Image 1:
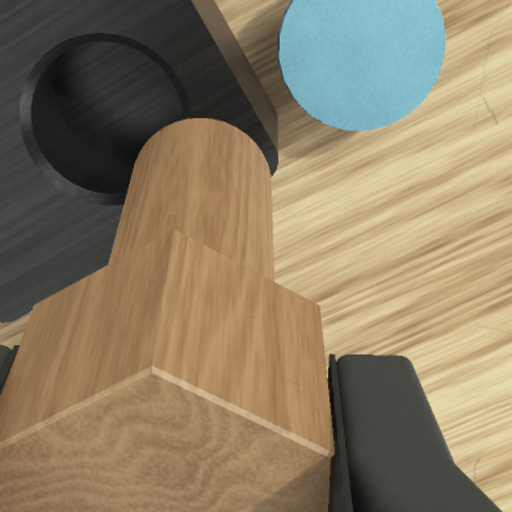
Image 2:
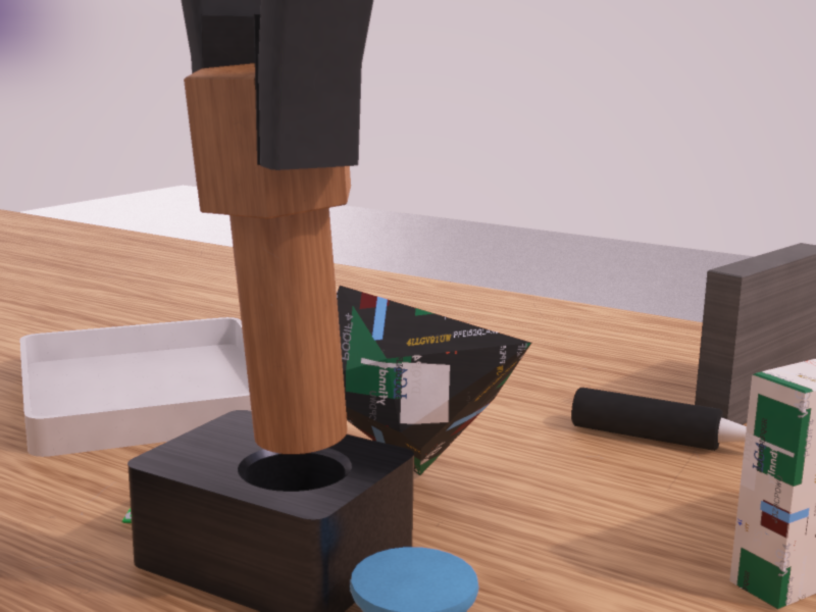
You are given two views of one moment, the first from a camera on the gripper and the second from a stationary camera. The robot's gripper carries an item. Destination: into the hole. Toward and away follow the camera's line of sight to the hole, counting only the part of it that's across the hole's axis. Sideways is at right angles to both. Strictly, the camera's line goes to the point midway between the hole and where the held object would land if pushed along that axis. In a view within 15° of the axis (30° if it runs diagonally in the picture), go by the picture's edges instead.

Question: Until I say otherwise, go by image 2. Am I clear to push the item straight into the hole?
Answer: No. Tilt the item's rear end 4 degrees right and 3 degrees farther from the camera, pivoting on its tip. Shift the item 2 mm left and 22 mm farther from the camera. Then push it straight in.
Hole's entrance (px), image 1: (105, 122)
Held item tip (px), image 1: (202, 185)
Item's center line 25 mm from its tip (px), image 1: (195, 240)
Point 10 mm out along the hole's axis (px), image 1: (98, 134)
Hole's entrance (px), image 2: (294, 466)
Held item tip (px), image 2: (301, 432)
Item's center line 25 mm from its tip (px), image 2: (293, 352)
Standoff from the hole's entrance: 21 mm
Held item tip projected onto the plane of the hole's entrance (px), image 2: (302, 497)
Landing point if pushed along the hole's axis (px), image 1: (207, 157)
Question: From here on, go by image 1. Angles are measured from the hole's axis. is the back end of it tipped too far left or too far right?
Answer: right
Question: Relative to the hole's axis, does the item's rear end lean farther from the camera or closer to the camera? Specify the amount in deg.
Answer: 4 degrees farther
